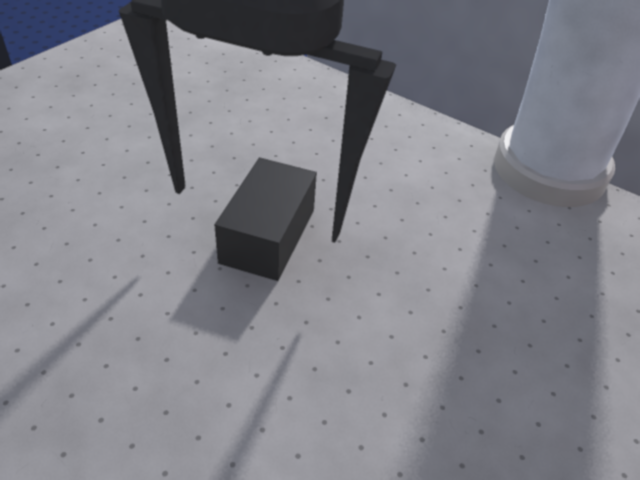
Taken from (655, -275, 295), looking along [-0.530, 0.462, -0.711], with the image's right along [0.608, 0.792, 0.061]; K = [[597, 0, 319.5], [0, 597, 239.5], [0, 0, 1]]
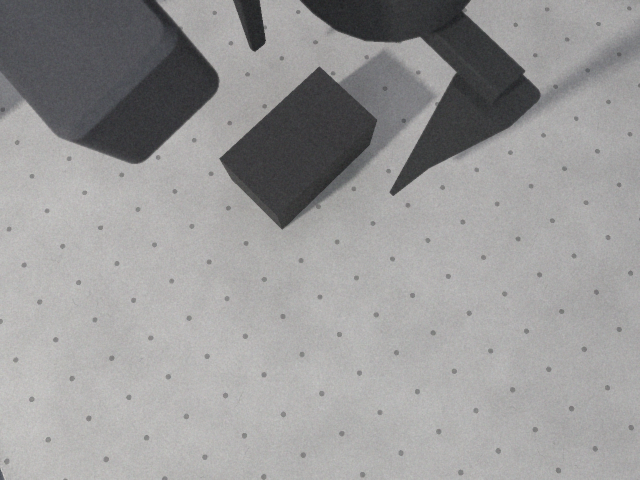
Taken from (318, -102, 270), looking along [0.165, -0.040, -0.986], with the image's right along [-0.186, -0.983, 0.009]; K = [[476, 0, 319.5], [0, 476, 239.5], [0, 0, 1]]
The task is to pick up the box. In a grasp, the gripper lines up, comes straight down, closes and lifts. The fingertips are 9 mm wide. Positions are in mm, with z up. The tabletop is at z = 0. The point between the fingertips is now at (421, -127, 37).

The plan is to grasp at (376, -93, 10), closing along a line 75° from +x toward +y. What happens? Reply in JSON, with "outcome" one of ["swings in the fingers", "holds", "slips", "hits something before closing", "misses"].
{"outcome": "slips"}
